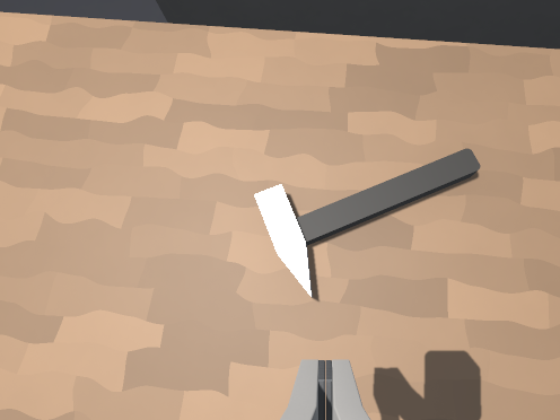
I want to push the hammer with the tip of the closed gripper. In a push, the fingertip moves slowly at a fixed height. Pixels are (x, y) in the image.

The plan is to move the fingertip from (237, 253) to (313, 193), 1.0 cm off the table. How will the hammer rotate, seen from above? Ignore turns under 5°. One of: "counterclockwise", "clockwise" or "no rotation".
clockwise
